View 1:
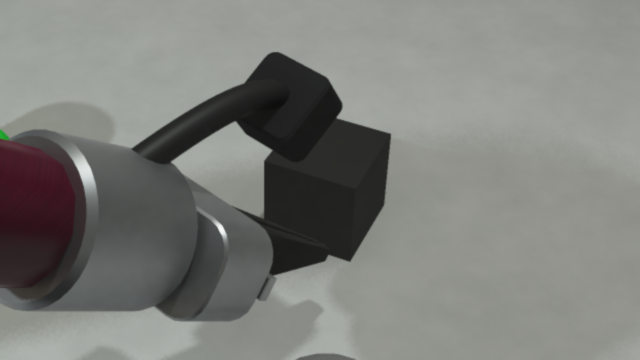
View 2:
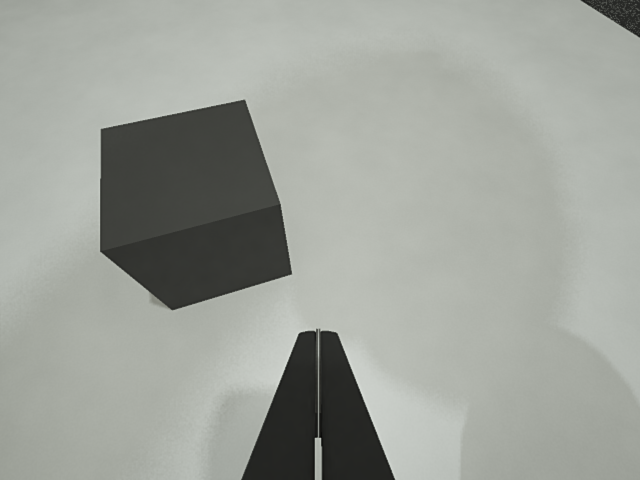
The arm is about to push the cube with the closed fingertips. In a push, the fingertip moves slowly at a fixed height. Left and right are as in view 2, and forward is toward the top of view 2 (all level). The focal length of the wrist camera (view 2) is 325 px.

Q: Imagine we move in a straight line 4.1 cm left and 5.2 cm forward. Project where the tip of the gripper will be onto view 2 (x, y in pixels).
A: [213, 204]

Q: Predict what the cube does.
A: It slides along with almost no turn.
